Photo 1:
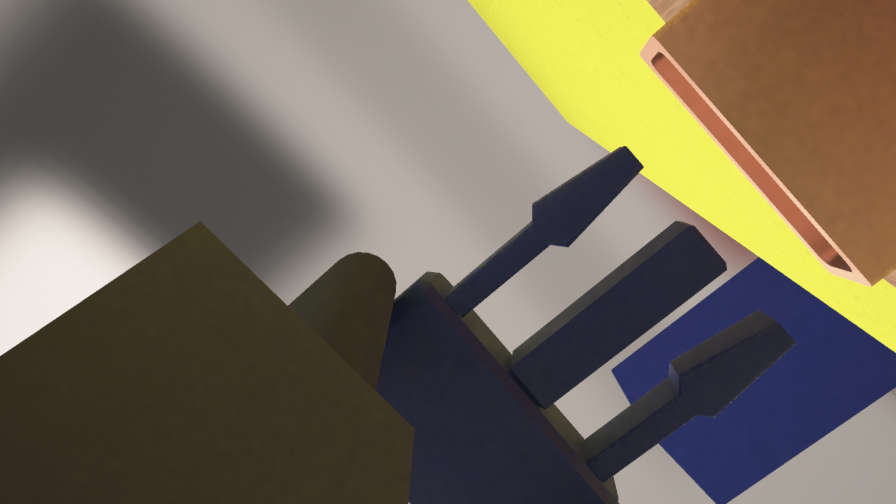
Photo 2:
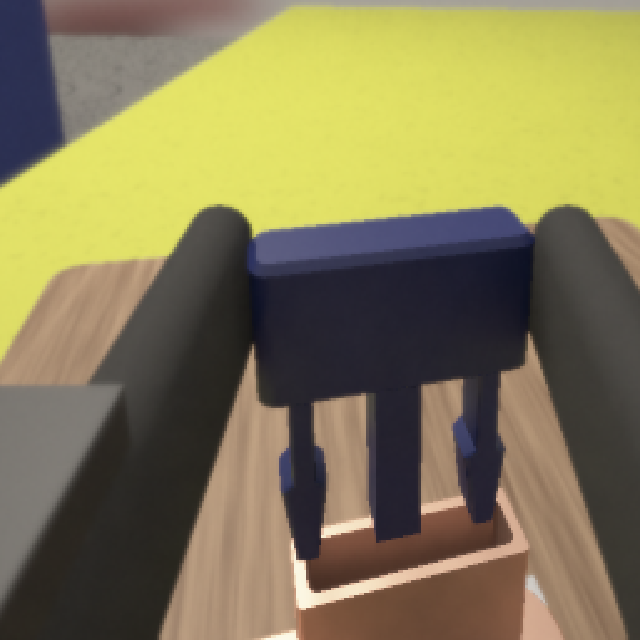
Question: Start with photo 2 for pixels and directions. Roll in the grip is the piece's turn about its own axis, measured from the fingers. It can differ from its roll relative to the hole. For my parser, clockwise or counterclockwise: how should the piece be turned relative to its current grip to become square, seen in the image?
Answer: clockwise
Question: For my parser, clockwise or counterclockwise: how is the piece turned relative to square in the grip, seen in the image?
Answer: counterclockwise
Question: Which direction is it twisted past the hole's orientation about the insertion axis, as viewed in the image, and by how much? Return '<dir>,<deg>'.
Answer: clockwise,2
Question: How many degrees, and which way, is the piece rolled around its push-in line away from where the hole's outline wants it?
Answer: 2° clockwise.
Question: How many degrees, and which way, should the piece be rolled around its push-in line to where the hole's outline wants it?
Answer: 2° counterclockwise.
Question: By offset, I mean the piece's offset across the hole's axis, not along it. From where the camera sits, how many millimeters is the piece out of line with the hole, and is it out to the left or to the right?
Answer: 2.4 mm, to the left
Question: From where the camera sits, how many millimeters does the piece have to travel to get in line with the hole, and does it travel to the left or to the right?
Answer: 2.4 mm, to the right
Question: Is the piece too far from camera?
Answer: No
